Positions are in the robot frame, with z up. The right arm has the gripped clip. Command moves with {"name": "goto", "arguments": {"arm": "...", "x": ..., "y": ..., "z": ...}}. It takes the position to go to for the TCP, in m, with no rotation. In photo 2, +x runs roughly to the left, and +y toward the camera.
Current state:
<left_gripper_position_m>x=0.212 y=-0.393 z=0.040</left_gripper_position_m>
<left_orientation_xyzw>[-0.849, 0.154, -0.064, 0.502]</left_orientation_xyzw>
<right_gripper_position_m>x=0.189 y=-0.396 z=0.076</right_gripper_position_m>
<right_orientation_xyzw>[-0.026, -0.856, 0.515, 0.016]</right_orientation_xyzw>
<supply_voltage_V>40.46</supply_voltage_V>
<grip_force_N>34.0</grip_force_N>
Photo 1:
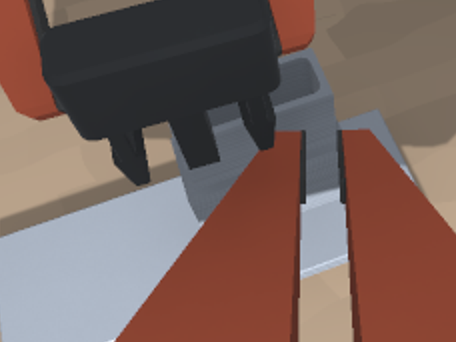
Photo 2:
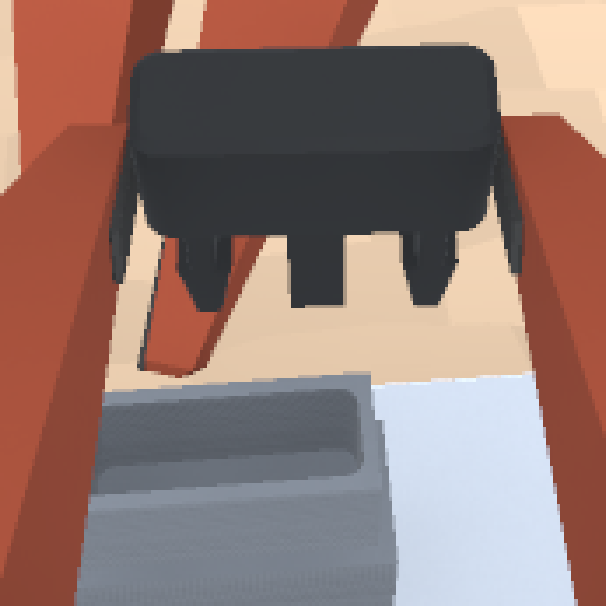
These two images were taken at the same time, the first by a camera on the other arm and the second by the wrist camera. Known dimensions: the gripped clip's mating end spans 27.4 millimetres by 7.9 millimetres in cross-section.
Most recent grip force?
34.0 N
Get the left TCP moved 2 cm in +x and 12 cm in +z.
{"name": "goto", "arguments": {"arm": "left", "x": 0.232, "y": -0.393, "z": 0.160}}
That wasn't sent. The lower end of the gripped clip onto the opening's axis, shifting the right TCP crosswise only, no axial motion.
{"name": "goto", "arguments": {"arm": "right", "x": 0.200, "y": -0.382, "z": 0.076}}
